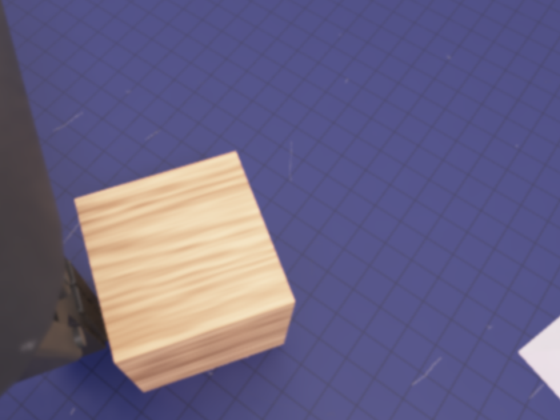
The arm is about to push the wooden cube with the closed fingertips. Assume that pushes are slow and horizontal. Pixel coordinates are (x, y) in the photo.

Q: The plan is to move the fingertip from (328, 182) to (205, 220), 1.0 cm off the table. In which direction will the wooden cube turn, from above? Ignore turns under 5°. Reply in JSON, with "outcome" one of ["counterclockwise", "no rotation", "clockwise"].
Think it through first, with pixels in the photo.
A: In the photo, it goes mostly left.
The center of mass is at (187, 277). Projected to the push's height, it's at (190, 290).
The push's line passes above the center of mass.
Pushing left, above the center of mass, turns it counterclockwise.
Answer: {"outcome": "counterclockwise"}
